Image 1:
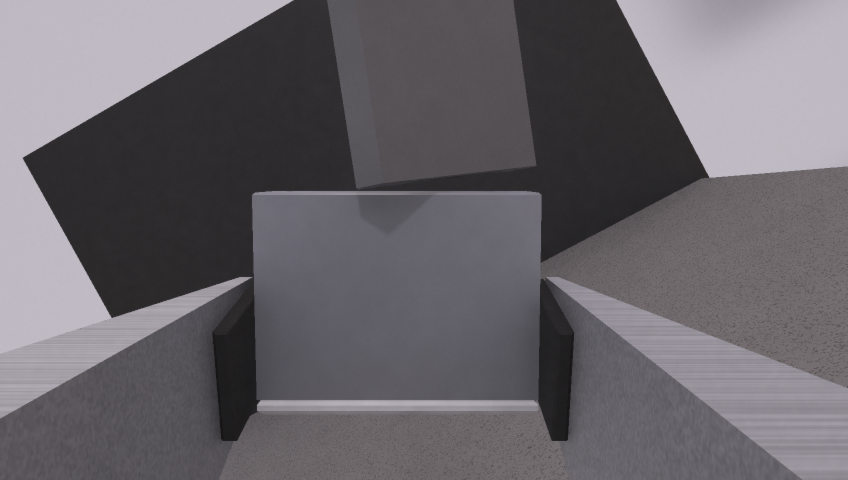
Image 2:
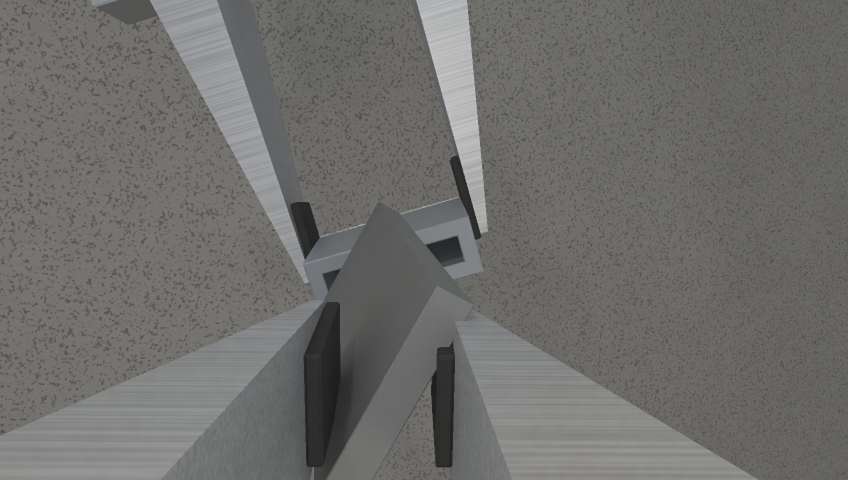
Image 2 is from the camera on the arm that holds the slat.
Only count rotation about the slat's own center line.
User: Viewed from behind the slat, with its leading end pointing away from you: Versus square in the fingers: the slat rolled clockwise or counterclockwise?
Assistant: Clockwise
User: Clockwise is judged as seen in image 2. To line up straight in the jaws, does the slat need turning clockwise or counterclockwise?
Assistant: Counterclockwise
